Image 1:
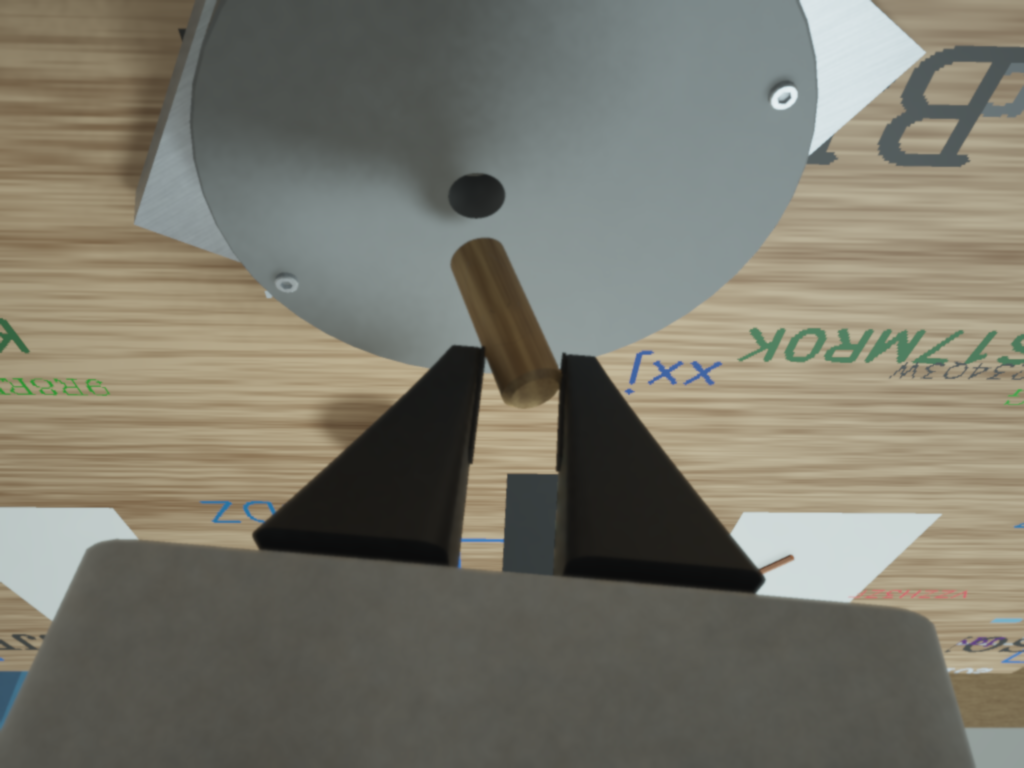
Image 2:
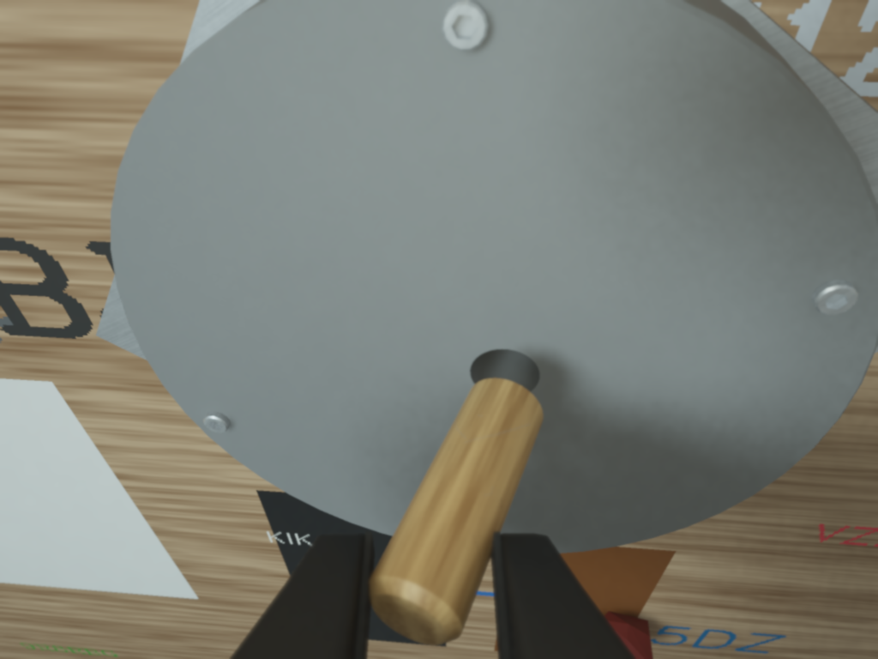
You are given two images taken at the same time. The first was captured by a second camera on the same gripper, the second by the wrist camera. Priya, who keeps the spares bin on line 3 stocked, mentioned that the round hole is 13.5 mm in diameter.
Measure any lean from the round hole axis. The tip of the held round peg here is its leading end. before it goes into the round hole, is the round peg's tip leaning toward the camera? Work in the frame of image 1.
yes
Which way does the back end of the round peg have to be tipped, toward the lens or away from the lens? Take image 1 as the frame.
Toward the lens
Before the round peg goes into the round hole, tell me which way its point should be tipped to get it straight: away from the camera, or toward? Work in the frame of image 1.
Away
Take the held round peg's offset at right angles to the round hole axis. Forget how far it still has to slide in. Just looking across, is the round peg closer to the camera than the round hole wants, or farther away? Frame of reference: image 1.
farther away
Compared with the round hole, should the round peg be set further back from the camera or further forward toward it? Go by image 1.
Further forward
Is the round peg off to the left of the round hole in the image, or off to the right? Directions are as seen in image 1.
It's off to the left.
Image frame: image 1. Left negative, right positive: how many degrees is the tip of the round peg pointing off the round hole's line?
-14°
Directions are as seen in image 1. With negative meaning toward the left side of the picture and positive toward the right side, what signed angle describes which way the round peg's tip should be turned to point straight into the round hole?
+14°
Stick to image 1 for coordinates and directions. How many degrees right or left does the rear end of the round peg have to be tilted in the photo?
14° left.
